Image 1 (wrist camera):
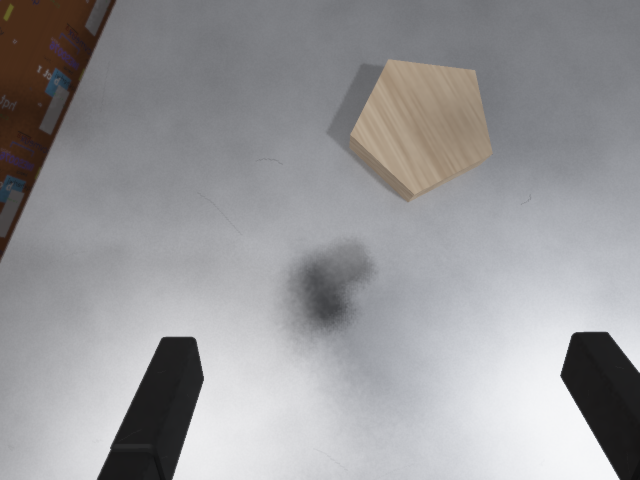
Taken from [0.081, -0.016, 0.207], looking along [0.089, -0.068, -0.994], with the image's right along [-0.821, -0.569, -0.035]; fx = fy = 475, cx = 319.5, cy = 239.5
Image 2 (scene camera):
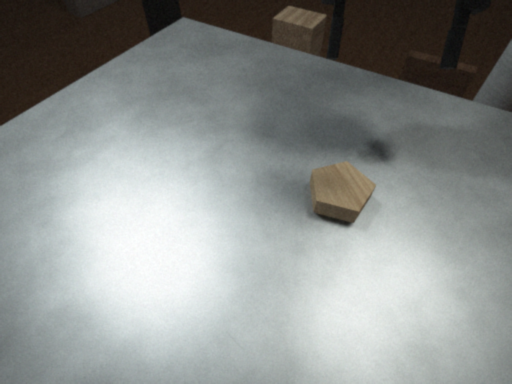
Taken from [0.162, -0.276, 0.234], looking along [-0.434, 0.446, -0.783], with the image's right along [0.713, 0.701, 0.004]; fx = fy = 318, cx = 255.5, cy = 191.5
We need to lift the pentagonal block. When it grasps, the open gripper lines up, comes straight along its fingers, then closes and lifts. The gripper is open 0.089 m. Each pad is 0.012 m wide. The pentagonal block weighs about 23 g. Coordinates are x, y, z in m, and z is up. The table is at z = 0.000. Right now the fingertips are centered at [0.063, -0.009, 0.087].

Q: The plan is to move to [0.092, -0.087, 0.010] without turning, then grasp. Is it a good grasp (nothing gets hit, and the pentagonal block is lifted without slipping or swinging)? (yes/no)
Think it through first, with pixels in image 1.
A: Open fingertips: [305, 140] and [515, 134]
Their height above the table: 0.010 m
Way in: clear.
The fingers overlap it by 0.014 m from their tips.
Width at the pads: 0.056 m
Once gripped, the pads press on it head-on.
Weight: about 23 g
Center of mass: [420, 129]
The pads can hold that.
Answer: yes
